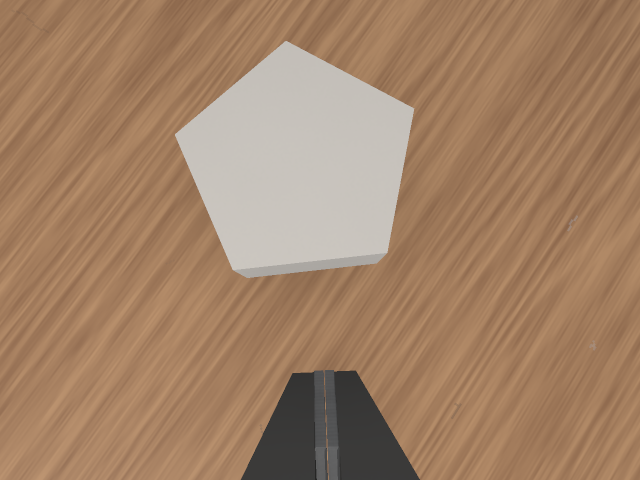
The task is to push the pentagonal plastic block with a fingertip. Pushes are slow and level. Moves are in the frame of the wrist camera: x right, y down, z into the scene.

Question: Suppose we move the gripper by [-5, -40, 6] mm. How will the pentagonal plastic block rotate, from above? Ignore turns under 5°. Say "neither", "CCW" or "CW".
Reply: neither

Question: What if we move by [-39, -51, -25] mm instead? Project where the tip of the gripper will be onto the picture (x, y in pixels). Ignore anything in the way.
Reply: [140, 176]
